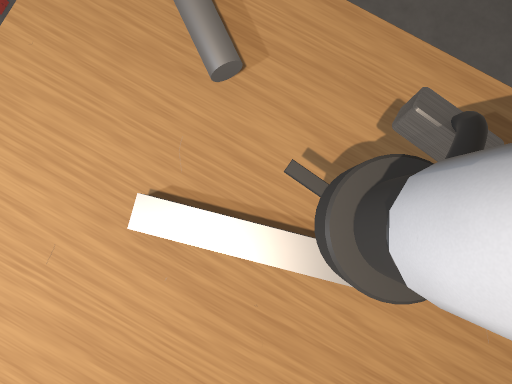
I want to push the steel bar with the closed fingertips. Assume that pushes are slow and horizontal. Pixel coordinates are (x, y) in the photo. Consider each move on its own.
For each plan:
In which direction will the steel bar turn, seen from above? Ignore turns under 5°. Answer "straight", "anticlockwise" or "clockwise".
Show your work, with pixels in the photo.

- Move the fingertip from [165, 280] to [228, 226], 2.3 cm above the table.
Center of mass: [262, 243]
Looking along the push, its line passes 3.2 cm left of the center of mass.
Pushing on the left turns it clockwise.
Answer: clockwise

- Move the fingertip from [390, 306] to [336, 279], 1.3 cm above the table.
Center of mass: [262, 243]
The line of the push goes through the center of mass.
That leaves almost no lever to turn it.
Answer: straight
